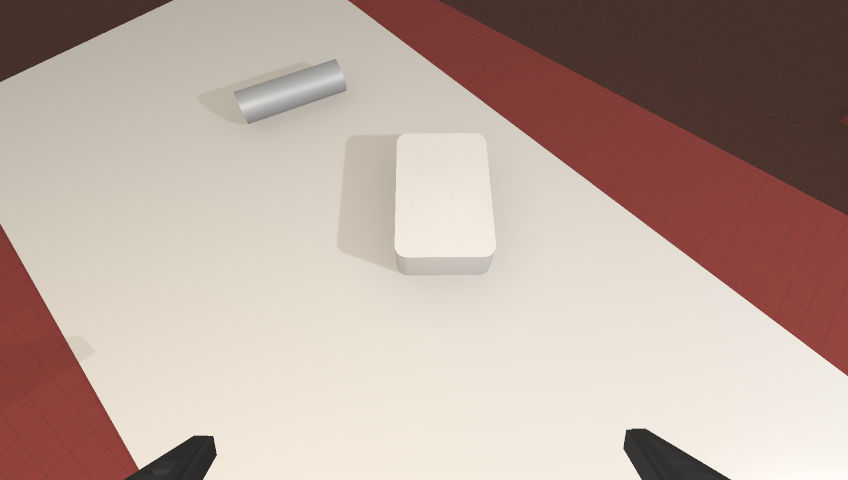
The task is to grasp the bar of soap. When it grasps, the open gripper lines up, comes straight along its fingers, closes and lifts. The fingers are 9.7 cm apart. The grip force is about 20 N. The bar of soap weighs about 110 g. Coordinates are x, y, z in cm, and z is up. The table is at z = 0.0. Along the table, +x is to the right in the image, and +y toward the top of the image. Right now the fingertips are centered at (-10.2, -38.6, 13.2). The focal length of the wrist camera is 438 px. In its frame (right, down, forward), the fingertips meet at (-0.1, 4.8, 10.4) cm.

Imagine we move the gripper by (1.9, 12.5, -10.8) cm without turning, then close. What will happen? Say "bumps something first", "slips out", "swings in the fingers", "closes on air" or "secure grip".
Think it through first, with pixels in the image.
Open fingertips: (372, 217) and (536, 216)
Their height above the table: 2.4 cm
Way in: clear.
The fingers overlap it by 0.6 cm from their tips.
Width at the pads: 5.7 cm
Once gripped, the pads press on it head-on.
Weight: about 110 g
Center of mass: (442, 202)
The pads can hold that.
Answer: secure grip

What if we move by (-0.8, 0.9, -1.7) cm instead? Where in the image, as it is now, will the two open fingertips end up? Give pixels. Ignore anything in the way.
(219, 412) and (564, 407)

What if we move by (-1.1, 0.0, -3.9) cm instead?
(232, 450) and (538, 445)

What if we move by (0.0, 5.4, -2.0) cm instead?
(275, 269) and (566, 266)
